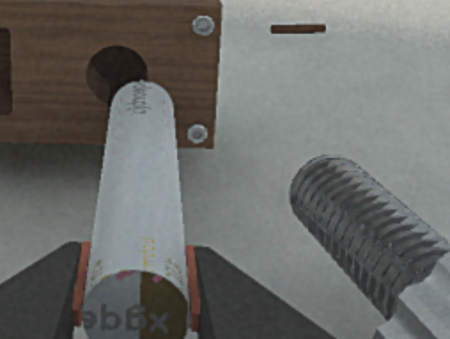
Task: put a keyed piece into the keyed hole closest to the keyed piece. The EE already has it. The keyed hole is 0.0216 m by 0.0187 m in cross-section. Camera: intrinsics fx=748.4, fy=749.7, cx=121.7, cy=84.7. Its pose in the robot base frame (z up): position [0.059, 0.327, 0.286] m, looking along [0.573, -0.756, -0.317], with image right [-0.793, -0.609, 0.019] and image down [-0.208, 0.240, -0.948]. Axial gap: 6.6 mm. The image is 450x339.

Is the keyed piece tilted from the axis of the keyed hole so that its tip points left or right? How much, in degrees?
0°
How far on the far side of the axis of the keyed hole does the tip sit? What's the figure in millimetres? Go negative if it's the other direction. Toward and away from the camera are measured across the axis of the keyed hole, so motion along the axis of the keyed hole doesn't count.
+8
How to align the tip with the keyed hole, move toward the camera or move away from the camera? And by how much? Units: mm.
8 mm toward
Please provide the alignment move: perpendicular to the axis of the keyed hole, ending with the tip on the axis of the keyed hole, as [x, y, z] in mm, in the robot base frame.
[6.3, 4.5, 8.5]
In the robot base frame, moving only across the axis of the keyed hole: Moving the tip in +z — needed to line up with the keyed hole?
Yes
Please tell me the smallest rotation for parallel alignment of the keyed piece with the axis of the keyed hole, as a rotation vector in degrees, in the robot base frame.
[0, 0, 0]
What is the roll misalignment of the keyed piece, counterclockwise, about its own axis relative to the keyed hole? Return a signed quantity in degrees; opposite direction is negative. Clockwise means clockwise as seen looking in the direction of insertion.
0
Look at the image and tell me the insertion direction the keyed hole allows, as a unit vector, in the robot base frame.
[0.58, -0.81, 0.00]
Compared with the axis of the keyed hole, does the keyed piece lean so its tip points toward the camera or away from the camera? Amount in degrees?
0°
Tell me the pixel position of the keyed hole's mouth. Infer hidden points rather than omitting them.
(117, 75)
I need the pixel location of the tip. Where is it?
(142, 110)
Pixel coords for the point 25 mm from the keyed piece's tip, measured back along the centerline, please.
(141, 144)
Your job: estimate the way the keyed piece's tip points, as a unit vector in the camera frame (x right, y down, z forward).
[0.04, -0.32, 0.95]
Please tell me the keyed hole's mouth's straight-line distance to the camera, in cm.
22.3 cm
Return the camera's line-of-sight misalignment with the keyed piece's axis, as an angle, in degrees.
20
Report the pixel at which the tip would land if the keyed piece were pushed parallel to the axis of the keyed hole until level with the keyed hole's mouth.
(142, 103)
